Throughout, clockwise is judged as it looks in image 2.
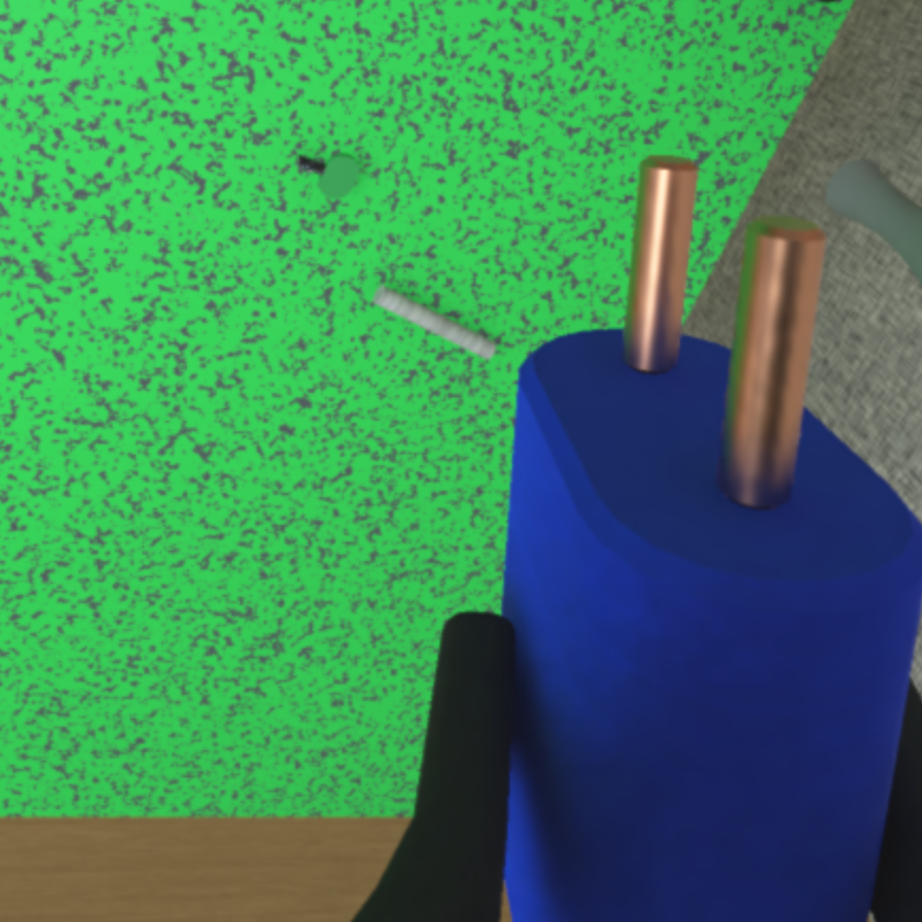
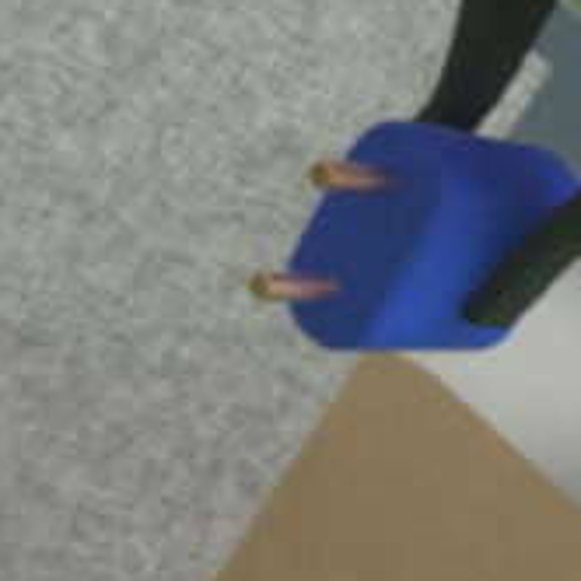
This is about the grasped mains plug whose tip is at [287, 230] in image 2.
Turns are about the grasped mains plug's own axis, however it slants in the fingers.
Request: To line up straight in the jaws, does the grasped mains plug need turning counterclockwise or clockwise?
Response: clockwise
